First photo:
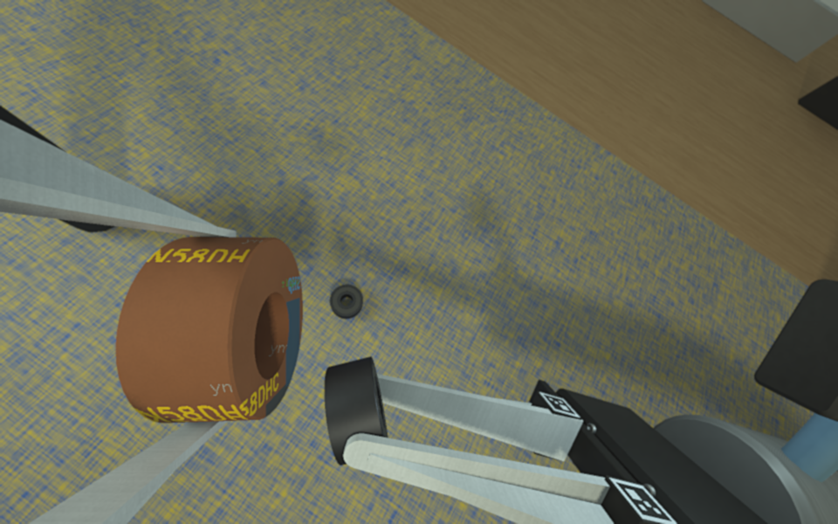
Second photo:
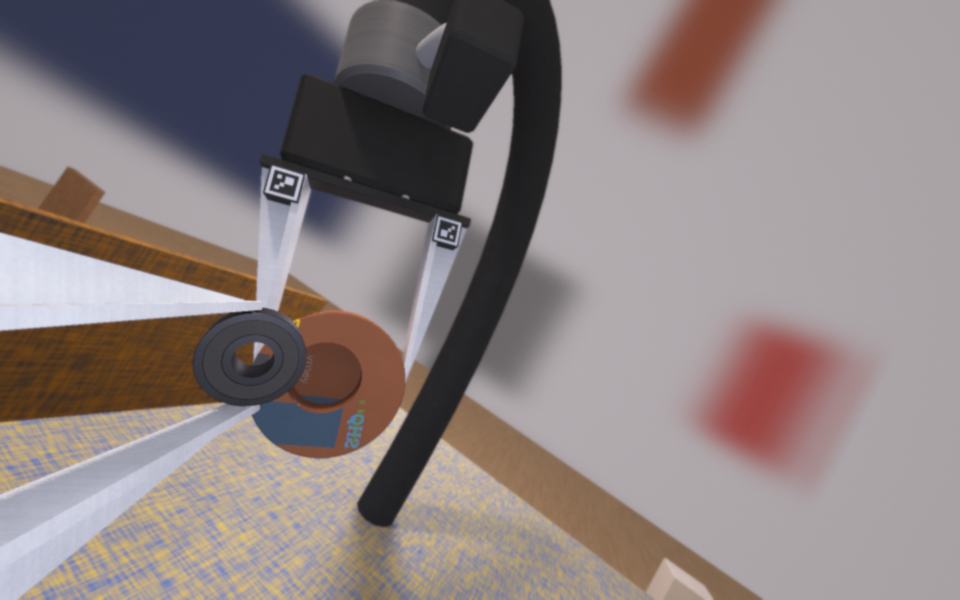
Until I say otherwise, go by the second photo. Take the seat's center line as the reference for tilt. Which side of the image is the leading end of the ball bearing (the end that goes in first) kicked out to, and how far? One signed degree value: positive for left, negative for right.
11°
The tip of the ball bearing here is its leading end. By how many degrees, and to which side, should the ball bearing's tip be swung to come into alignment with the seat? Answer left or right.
11 degrees, right
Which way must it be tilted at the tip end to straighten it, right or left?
right
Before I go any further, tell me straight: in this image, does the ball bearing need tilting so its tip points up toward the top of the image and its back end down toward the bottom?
No
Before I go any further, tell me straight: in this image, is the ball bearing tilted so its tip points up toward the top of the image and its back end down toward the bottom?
Yes
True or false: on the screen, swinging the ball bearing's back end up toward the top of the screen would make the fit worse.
False
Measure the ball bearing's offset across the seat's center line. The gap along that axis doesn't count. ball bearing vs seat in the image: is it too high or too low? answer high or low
high
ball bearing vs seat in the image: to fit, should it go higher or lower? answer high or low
low
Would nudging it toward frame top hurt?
Yes
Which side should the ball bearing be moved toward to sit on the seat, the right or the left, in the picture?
right
